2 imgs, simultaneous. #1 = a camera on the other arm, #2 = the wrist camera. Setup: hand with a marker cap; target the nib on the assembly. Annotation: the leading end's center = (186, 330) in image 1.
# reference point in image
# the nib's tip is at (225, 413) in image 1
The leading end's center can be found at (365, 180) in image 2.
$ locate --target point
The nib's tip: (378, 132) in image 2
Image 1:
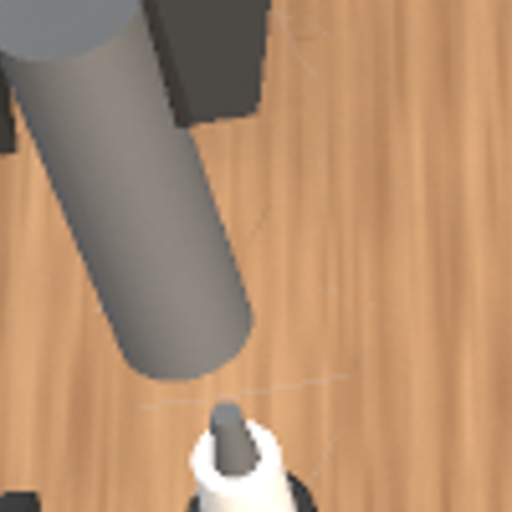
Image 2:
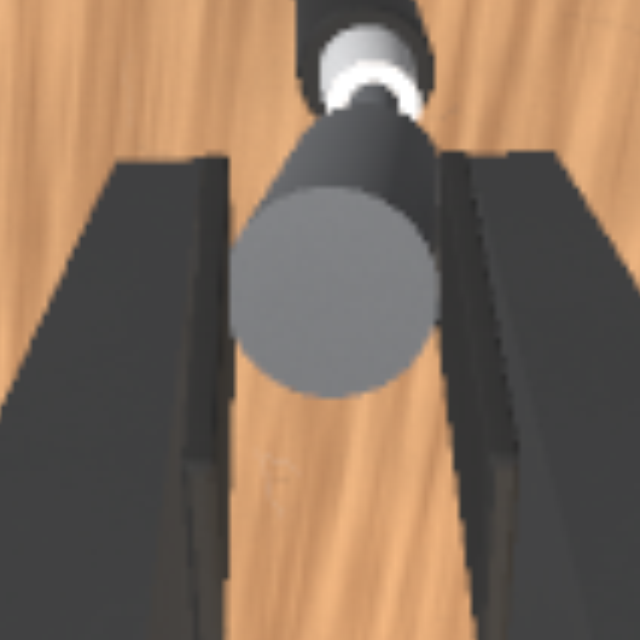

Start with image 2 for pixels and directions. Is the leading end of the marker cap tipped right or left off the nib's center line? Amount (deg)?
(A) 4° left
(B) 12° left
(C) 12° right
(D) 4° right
D
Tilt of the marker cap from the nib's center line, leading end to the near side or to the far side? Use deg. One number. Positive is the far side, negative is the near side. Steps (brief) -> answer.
If it were straight, the marker cap would be seen about 19° from end-on
It's seen about 10° from end-on
Its rear end leans 19 - 10 = 9° to the near side, so its leading end points to the far side
=> +9
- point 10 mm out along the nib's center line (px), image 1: (214, 367)
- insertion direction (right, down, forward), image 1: [0.02, 0.50, 0.87]
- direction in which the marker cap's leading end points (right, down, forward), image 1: [0.14, 0.60, 0.79]
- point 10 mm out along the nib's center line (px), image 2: (383, 161)
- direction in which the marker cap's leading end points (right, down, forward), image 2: [0.10, -0.17, 0.98]
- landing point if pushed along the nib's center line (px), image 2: (358, 129)
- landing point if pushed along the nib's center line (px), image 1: (207, 413)
